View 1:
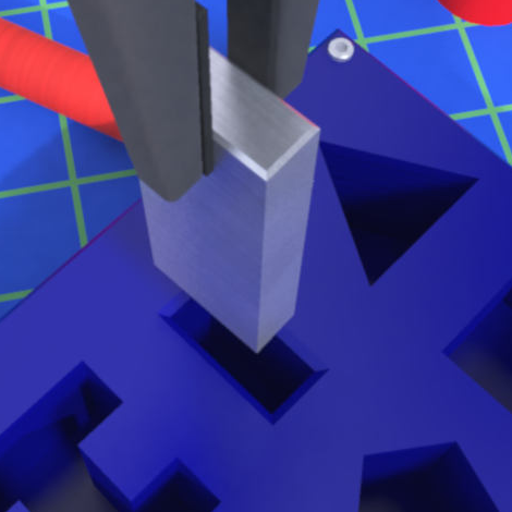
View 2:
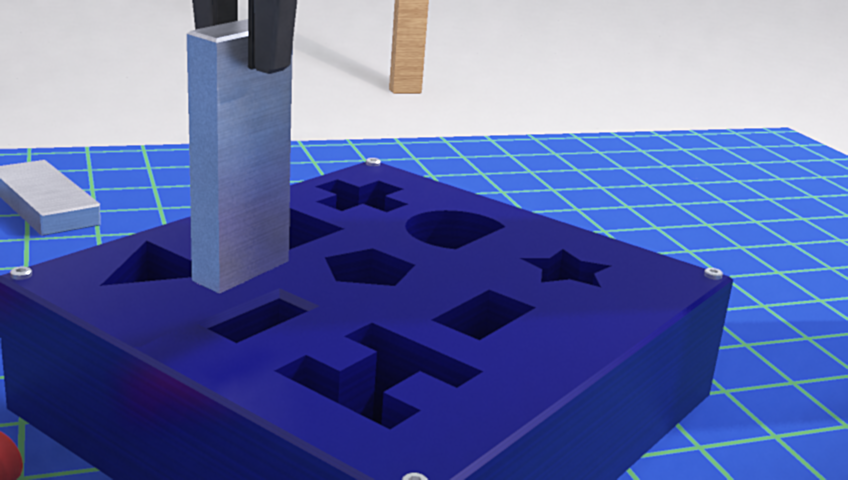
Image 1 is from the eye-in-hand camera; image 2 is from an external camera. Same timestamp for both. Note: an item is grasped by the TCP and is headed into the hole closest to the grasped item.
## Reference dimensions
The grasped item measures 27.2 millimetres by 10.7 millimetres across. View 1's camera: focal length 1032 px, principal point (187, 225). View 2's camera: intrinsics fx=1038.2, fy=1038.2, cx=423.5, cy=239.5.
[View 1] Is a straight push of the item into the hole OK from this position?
Not yet. Swing the item's top 3 degrees right, pivoting on its tip. Move the item 0.0051 m right and 0.0044 m towards the camera. Then push it straight in.
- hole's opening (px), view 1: (242, 340)
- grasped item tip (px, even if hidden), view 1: (223, 290)
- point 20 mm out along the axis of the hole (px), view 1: (248, 306)
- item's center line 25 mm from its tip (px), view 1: (221, 236)
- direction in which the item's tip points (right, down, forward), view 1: [0.04, 0.43, 0.90]
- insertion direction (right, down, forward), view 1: [-0.01, 0.43, 0.90]
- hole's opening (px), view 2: (259, 314)
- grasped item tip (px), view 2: (241, 272)
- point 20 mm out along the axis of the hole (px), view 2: (260, 251)
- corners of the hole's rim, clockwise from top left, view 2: (205, 322), (279, 292), (310, 305), (236, 338)
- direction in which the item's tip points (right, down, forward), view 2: [-0.07, 0.90, 0.43]
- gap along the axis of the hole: 0.0153 m
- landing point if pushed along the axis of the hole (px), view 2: (241, 321)
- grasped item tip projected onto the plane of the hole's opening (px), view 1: (220, 317)
